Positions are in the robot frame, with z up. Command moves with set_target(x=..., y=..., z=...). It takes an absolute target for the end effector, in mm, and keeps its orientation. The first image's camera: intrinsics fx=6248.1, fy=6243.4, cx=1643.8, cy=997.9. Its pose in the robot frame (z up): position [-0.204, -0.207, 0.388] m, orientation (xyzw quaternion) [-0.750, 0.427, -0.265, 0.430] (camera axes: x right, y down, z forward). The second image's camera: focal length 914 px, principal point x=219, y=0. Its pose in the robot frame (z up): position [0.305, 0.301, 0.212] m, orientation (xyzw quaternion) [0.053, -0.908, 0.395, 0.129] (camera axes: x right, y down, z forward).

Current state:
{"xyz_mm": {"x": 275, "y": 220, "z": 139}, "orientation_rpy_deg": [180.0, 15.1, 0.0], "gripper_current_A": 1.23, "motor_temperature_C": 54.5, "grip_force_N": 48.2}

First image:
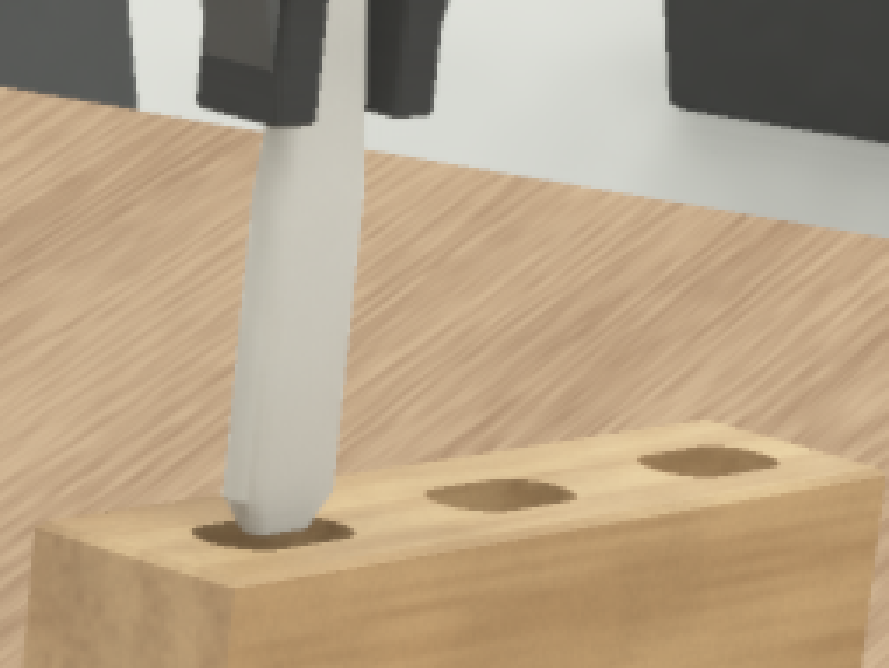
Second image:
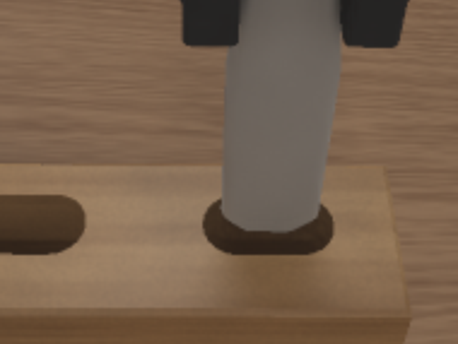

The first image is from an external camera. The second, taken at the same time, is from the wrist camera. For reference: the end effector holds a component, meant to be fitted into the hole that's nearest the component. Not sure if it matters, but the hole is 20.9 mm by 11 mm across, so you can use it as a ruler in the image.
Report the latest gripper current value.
1.23 A

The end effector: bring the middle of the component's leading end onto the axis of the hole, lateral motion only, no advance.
set_target(x=275, y=220, z=139)
